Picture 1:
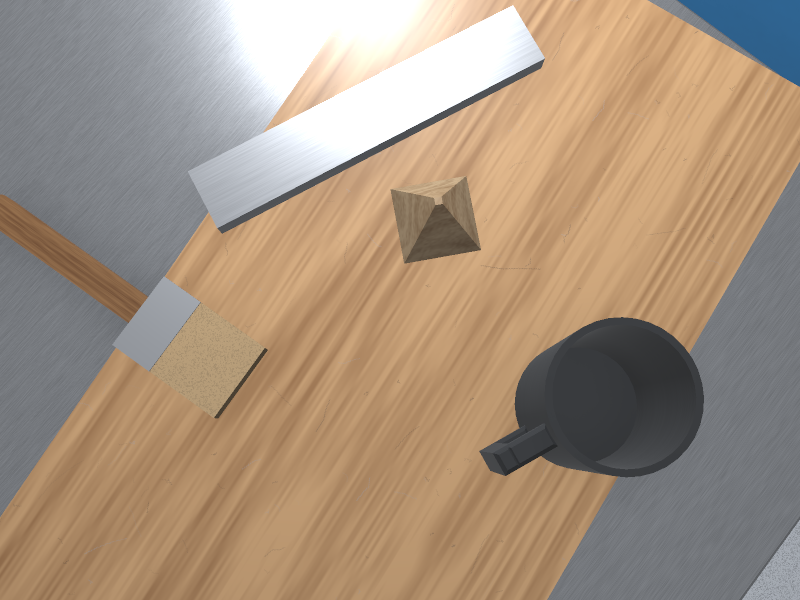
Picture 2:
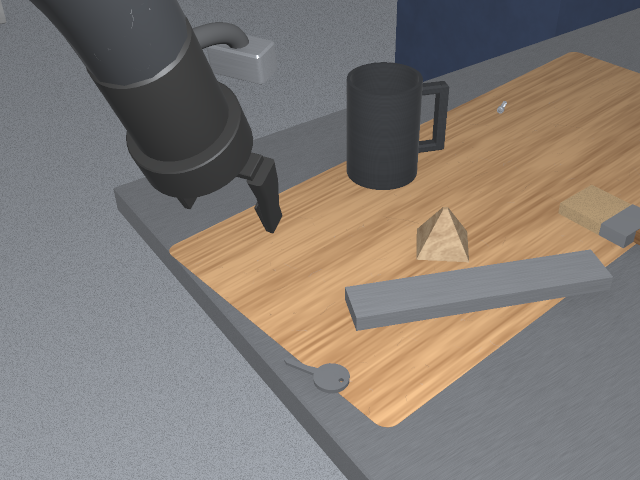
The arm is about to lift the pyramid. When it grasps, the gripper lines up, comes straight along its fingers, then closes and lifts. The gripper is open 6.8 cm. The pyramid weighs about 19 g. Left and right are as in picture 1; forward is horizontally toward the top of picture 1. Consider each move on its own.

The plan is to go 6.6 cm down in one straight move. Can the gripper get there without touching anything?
Yes.

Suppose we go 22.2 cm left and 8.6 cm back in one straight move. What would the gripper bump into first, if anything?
Nothing
